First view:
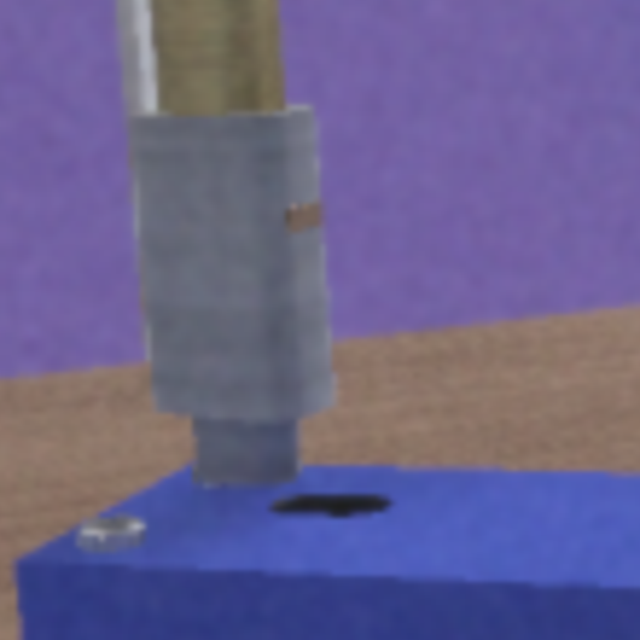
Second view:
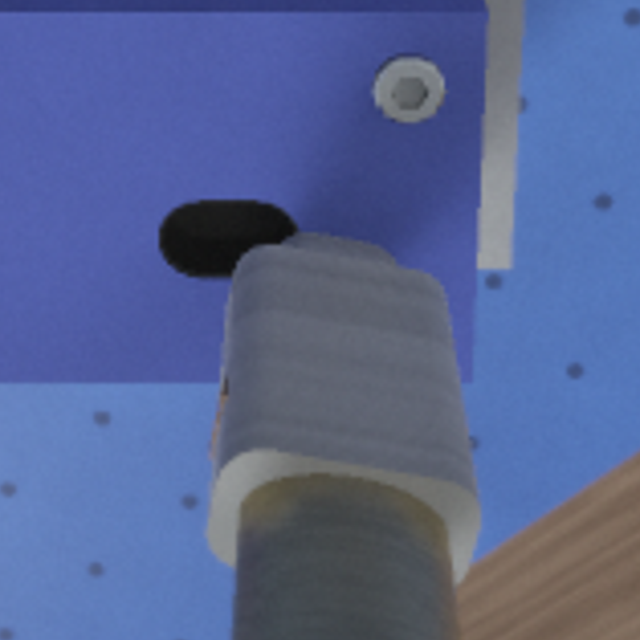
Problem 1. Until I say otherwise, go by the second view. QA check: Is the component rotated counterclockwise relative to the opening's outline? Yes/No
No
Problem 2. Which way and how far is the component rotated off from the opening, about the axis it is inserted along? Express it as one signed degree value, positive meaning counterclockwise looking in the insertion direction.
-12°
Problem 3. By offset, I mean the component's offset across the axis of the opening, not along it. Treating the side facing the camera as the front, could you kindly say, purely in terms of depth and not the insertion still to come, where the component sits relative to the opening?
Behind it
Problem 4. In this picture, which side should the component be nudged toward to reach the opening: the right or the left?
It should be nudged toward the left.
